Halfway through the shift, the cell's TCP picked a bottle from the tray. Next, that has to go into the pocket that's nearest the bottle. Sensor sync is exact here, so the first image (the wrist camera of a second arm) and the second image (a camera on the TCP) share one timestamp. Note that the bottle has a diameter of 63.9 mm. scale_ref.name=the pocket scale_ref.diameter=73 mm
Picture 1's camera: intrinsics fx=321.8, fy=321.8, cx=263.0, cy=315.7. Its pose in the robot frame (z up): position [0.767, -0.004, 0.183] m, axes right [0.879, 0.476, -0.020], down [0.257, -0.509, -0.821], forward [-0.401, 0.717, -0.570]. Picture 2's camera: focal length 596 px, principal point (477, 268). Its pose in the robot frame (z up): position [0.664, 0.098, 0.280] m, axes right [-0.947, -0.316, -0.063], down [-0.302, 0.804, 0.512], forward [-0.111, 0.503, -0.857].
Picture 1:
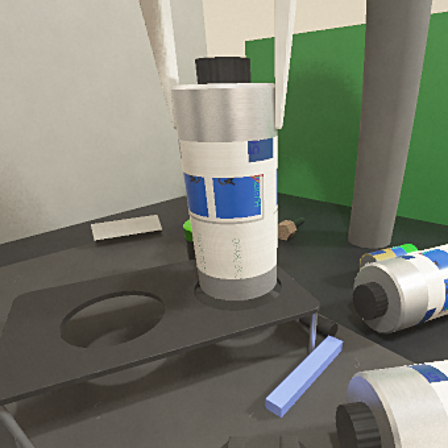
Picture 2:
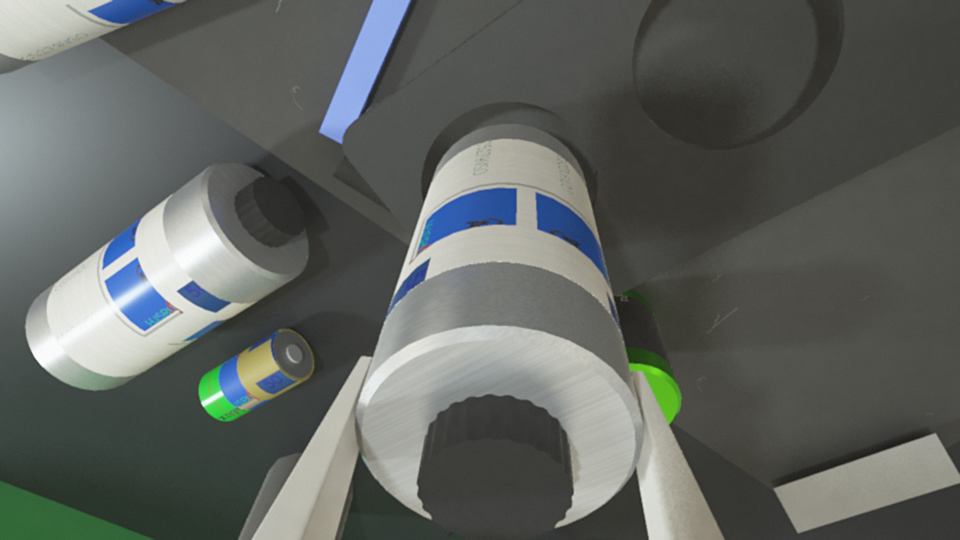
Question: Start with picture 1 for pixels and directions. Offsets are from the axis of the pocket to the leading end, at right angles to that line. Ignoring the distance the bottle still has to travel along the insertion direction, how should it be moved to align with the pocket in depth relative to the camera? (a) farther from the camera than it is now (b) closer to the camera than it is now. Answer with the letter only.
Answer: b
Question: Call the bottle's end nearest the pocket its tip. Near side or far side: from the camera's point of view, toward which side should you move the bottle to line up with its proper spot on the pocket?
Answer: Near side
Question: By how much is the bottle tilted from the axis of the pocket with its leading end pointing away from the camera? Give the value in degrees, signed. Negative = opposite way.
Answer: 0.1
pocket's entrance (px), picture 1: (238, 286)
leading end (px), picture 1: (238, 282)
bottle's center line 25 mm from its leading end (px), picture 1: (236, 254)
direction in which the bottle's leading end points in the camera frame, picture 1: [0.02, 0.82, 0.57]
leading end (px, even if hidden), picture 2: (508, 198)
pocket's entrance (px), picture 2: (508, 189)
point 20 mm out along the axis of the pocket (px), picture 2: (507, 210)
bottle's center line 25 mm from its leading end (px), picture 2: (506, 225)
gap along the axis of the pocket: 2 mm
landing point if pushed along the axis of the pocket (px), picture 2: (508, 195)
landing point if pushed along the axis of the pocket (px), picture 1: (238, 284)
